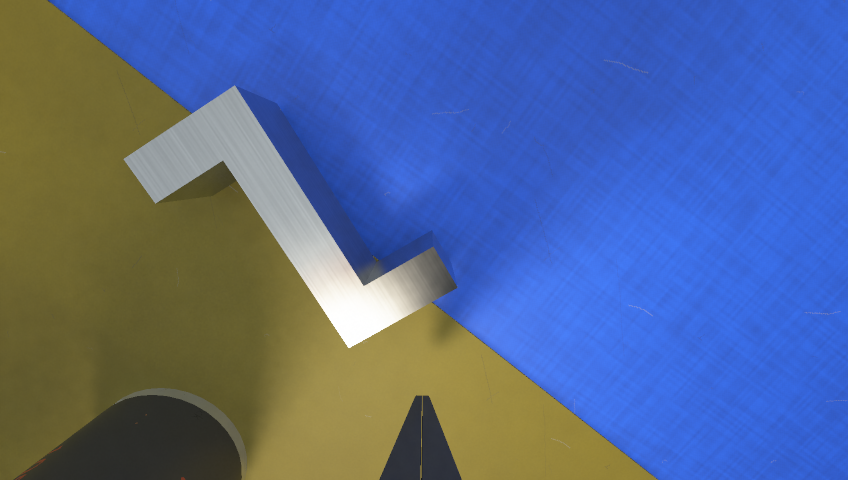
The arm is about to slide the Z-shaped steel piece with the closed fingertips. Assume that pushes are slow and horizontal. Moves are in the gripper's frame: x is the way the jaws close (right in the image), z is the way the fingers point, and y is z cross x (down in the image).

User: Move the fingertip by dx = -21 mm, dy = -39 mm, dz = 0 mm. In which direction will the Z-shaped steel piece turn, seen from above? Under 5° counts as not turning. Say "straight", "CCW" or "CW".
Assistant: straight
